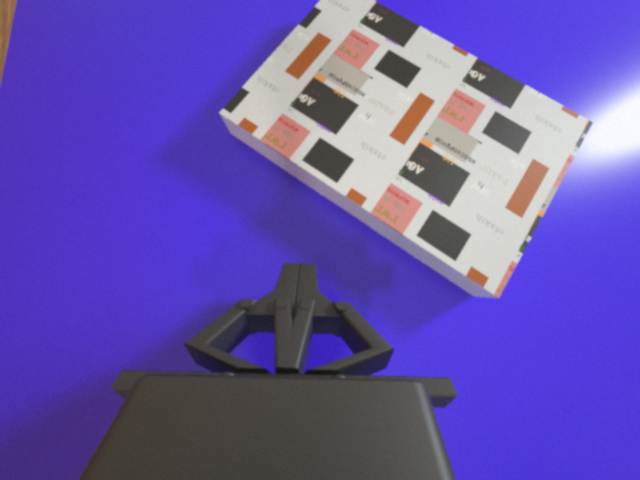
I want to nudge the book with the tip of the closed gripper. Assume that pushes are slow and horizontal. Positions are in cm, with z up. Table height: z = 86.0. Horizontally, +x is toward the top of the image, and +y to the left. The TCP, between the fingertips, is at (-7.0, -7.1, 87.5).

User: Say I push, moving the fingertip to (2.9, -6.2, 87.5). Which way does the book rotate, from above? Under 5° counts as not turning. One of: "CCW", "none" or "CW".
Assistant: CW

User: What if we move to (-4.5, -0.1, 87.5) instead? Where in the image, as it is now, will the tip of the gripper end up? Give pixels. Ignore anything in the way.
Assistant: (176, 226)

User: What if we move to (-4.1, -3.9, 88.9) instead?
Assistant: (236, 213)

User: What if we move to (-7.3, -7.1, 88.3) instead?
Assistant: (298, 276)

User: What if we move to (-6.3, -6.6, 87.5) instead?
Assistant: (291, 259)
